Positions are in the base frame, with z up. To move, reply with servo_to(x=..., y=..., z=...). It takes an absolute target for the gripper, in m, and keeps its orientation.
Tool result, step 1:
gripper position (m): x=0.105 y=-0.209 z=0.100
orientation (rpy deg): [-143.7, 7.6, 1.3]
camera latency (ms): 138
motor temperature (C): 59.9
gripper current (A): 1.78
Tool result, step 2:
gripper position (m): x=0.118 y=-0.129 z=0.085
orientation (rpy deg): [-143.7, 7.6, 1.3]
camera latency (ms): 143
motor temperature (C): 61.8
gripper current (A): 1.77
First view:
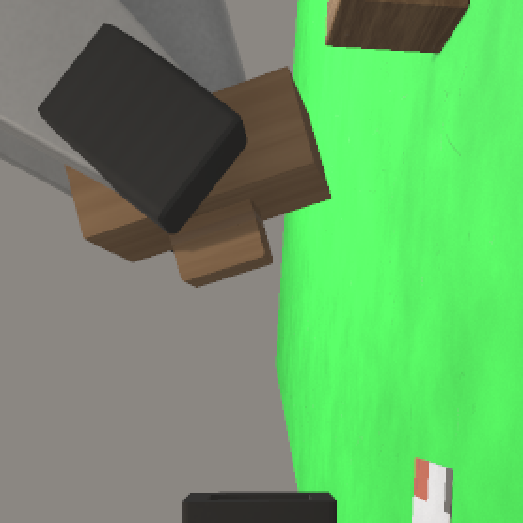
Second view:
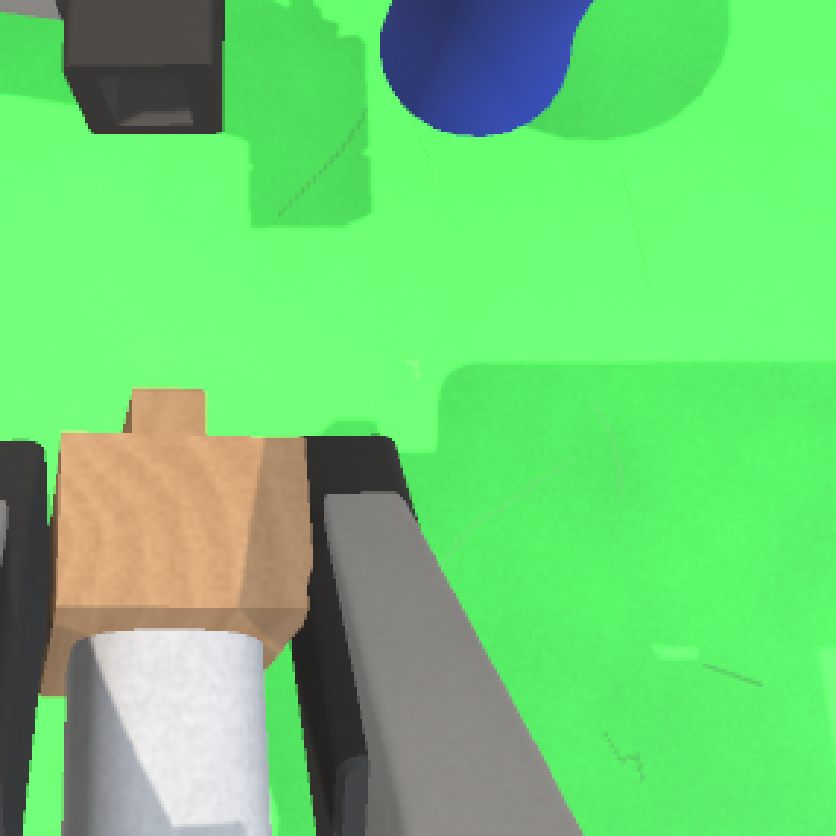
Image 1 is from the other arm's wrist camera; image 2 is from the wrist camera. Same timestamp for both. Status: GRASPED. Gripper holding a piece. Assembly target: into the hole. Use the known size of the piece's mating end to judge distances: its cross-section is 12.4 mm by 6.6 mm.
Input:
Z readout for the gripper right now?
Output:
0.085
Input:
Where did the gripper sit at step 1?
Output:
x=0.105 y=-0.209 z=0.100
